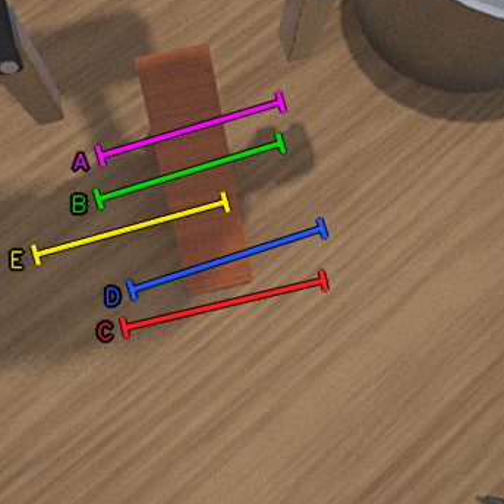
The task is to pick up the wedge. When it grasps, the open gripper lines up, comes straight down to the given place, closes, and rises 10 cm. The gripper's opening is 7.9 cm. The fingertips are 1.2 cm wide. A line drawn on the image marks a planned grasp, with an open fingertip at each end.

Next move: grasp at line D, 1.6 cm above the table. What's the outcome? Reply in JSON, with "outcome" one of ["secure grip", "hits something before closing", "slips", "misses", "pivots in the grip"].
{"outcome": "misses"}
